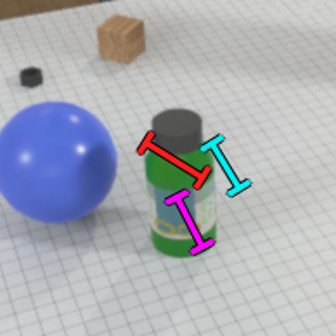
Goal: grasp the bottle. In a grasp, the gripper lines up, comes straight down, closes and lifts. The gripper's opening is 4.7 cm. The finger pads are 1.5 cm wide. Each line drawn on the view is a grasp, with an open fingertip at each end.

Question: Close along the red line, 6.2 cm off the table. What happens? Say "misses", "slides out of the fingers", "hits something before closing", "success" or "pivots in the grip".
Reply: success
